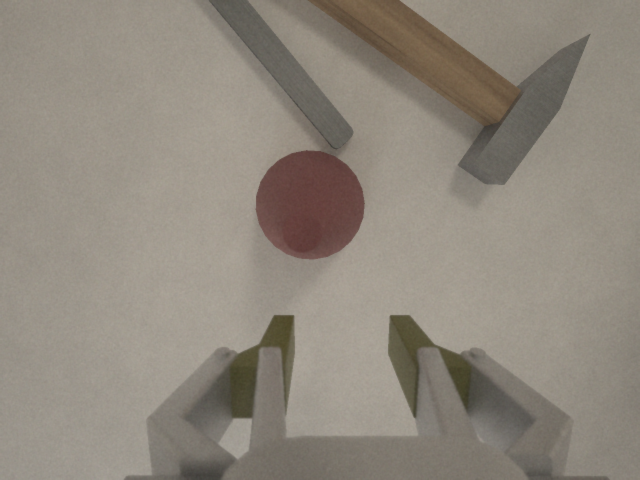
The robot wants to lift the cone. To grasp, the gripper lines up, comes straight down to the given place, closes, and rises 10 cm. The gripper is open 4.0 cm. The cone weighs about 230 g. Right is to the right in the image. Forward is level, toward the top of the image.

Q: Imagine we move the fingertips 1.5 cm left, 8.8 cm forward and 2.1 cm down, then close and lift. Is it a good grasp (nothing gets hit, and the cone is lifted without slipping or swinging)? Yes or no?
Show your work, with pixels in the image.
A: Open fingertips: [260, 125] and [351, 125]
Their height above the table: 9.6 cm
Way in: clear.
Between the pads: nothing. They close 2.1 cm to the side of it.
Answer: No
